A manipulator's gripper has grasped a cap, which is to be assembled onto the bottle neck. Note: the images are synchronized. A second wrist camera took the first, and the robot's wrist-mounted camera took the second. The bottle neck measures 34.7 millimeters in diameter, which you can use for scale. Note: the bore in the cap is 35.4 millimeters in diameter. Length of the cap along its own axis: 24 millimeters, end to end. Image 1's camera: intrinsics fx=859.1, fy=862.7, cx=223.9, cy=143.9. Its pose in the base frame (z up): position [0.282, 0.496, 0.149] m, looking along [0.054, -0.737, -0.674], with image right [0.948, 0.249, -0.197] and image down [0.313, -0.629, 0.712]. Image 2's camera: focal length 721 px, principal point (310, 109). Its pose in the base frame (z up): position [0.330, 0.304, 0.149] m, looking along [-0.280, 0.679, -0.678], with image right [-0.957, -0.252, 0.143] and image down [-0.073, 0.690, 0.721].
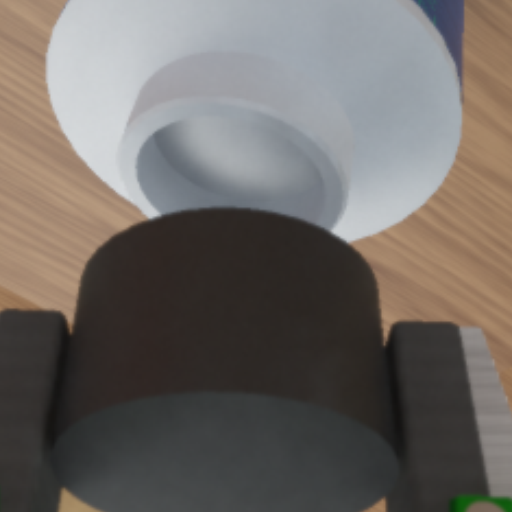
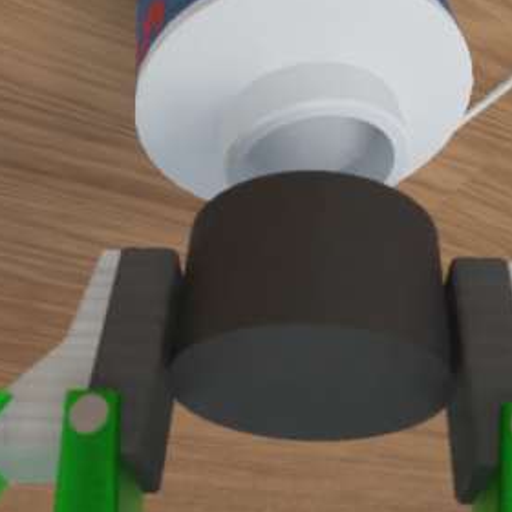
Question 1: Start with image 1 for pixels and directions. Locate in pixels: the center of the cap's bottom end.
(228, 299)
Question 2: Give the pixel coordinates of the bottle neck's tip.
(229, 186)
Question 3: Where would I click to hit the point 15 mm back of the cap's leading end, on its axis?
(225, 404)
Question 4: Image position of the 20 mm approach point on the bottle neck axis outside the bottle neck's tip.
(200, 300)
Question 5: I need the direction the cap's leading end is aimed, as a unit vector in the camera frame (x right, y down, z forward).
[0.03, -0.73, 0.69]
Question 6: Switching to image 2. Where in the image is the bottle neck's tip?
(318, 169)
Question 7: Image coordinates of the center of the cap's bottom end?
(314, 245)
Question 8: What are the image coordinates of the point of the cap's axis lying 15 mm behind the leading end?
(311, 332)
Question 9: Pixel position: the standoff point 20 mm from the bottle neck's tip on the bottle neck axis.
(336, 264)
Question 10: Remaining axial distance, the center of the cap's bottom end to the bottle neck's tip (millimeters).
18 mm
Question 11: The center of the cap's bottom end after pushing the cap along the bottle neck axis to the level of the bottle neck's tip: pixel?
(299, 162)
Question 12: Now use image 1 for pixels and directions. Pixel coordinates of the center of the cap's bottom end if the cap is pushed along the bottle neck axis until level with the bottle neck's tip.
(251, 201)
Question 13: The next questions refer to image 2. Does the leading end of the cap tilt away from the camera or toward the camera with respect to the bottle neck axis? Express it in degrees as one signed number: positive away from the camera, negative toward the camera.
1
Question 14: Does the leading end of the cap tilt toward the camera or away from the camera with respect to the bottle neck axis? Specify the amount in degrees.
Away, 1°
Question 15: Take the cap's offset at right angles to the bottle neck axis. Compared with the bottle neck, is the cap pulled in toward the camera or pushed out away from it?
Pulled in
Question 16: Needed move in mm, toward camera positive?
-3 mm
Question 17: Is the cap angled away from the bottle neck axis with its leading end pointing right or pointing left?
Right
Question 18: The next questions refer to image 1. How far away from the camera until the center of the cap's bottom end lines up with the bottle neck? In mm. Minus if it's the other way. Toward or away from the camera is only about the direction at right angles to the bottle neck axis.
-2
